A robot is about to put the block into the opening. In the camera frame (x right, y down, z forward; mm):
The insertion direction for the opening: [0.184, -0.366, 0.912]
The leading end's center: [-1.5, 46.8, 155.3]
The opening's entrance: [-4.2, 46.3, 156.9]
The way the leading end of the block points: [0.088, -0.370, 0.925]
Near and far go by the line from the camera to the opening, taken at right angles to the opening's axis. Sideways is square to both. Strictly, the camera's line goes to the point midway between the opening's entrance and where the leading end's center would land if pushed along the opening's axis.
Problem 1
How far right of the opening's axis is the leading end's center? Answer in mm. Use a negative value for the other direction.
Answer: 2.8

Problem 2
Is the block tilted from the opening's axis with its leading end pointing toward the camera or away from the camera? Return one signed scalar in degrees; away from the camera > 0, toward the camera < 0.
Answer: 1

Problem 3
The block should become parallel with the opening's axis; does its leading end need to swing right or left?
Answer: Right

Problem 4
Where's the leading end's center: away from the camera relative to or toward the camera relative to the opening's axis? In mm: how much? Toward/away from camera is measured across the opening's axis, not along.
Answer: 0.8 mm toward
